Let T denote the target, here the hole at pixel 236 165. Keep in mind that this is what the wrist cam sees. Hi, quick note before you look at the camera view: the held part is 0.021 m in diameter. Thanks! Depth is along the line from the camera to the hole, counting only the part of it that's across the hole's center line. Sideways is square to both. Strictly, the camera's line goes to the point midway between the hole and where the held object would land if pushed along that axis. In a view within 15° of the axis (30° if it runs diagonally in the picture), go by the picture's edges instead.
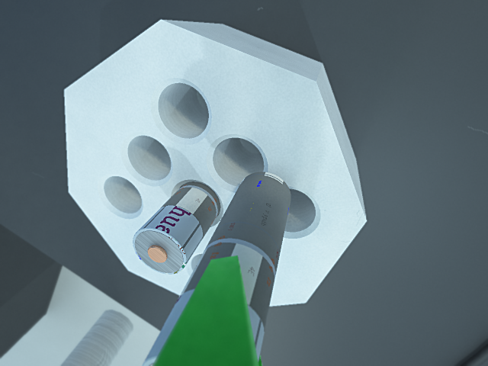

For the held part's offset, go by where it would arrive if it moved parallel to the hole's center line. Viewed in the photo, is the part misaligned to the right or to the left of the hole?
Right
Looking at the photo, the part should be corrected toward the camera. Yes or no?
Yes
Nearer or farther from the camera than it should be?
farther
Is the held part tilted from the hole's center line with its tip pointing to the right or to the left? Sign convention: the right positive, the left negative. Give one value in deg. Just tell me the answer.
-1.7
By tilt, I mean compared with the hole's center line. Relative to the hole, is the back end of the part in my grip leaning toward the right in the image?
Yes
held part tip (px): [264, 195]
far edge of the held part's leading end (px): [253, 213]
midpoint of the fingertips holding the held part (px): [235, 297]
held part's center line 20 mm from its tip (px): [253, 226]
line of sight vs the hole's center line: 30.2°
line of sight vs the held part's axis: 33.3°
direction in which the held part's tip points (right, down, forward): [0.25, -0.48, 0.84]
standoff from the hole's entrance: 2.2 mm
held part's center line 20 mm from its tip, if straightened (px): [251, 224]
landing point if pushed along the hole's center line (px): [265, 192]
